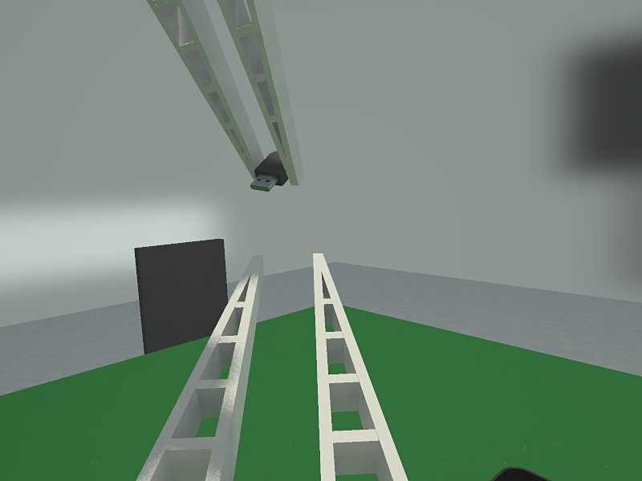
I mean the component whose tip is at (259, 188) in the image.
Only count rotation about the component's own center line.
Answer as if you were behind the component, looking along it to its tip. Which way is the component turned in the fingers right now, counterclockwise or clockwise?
counterclockwise
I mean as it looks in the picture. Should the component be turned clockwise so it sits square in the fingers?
no
